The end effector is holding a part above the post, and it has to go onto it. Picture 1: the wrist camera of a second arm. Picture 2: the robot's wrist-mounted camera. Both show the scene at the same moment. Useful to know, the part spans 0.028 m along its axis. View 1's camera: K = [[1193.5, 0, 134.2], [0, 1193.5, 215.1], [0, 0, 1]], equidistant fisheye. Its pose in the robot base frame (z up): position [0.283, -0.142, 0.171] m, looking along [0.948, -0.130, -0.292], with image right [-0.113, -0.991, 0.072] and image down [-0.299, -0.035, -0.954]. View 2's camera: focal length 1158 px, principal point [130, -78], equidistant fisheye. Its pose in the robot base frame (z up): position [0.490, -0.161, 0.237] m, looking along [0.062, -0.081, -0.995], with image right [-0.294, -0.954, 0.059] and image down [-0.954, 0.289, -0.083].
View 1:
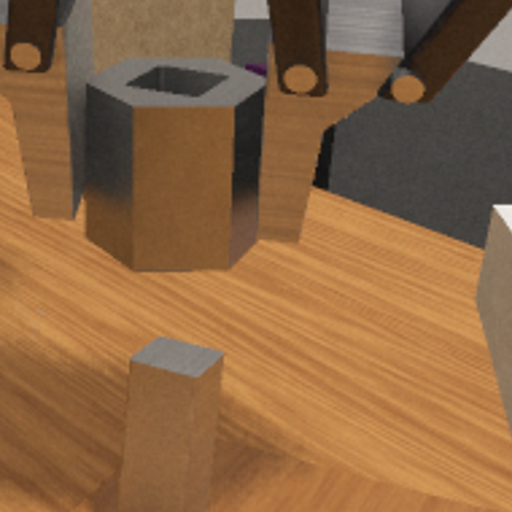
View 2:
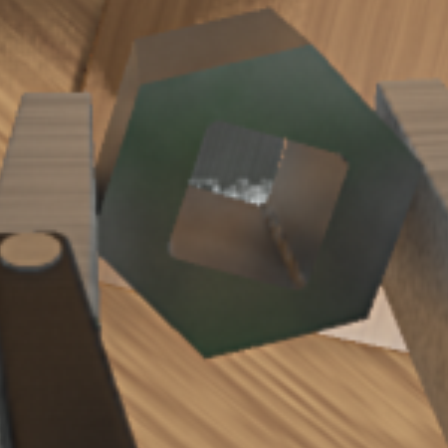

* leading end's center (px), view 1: [174, 237]
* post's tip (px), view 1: [177, 355]
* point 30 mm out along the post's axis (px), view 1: [193, 186]
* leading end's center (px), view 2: [228, 136]
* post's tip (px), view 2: [229, 162]
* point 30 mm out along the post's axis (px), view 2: [271, 197]
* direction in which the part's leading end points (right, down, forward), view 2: [-0.01, -0.04, 1.00]
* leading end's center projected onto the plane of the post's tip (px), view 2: [206, 121]
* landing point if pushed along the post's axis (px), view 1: [165, 342]
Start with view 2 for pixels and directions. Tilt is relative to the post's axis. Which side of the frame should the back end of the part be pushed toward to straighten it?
Right
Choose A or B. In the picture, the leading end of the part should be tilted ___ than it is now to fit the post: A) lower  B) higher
A
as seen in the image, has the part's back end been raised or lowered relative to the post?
it's been lowered.
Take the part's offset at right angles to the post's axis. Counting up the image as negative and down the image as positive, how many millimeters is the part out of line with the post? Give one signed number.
-5 mm
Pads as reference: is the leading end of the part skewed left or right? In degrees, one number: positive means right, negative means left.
+1.8
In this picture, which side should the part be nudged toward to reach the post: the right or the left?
It should be nudged toward the right.
